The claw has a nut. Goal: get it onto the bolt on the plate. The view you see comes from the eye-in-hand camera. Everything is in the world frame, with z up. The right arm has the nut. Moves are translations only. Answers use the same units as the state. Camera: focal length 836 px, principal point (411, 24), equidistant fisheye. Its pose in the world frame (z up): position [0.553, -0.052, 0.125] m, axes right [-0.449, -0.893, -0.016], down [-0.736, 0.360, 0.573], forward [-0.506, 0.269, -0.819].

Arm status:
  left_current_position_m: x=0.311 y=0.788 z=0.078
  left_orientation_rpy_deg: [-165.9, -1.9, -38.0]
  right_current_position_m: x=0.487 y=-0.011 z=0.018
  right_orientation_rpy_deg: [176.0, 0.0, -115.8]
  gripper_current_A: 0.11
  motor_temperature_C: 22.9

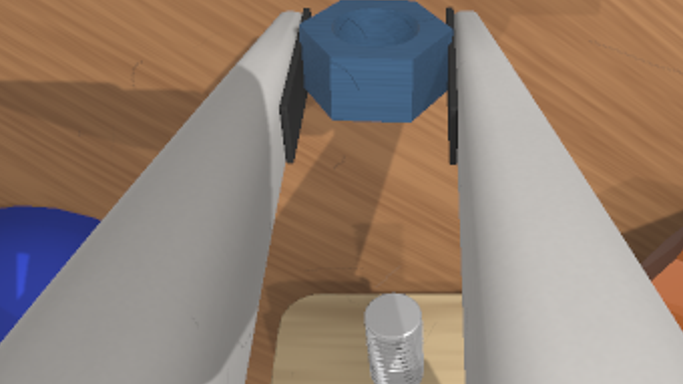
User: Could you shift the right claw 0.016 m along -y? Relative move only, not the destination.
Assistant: x=0.000 y=-0.016 z=0.000
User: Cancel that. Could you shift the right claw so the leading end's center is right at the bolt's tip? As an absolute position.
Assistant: x=0.432 y=0.015 z=0.016
